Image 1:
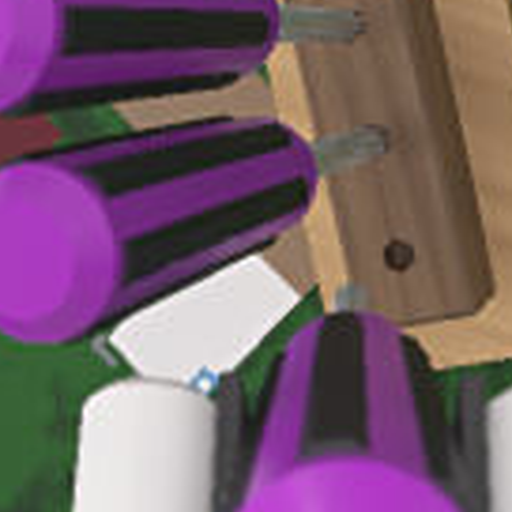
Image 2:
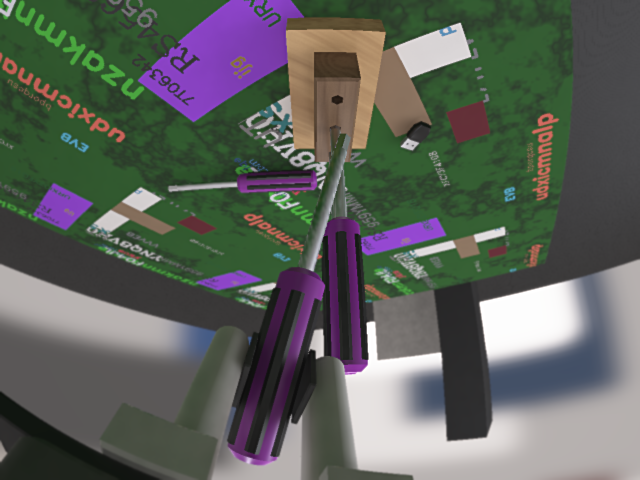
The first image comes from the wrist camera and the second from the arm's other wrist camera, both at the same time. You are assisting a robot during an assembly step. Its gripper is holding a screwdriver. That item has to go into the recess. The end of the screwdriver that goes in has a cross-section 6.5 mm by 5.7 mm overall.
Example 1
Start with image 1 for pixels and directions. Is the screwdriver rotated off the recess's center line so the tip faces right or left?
left
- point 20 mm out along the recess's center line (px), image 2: (339, 124)
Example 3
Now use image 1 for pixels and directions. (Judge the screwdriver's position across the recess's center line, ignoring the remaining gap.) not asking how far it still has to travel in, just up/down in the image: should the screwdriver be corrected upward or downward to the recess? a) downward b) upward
b
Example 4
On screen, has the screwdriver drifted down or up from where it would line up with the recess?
Down
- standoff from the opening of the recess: 31 mm
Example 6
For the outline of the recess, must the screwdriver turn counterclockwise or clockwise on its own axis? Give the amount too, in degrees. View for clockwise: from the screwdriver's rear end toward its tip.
counterclockwise, 13°
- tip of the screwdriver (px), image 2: (344, 137)
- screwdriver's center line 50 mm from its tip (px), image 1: (351, 347)
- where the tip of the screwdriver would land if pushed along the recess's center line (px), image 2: (340, 97)
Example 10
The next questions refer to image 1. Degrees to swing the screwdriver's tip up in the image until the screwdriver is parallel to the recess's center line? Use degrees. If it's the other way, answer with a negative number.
4
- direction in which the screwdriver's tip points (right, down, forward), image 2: [0.25, -0.87, 0.41]
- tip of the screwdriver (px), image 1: (351, 298)
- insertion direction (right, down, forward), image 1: [0.24, -0.38, 0.89]
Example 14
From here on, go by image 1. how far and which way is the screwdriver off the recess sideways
1 mm left
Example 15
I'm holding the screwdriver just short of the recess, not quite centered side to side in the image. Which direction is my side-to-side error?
Leftward.
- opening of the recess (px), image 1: (399, 256)
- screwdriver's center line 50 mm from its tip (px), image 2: (318, 223)
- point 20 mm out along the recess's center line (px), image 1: (374, 273)
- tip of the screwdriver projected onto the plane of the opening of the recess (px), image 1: (392, 268)
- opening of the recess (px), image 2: (337, 100)
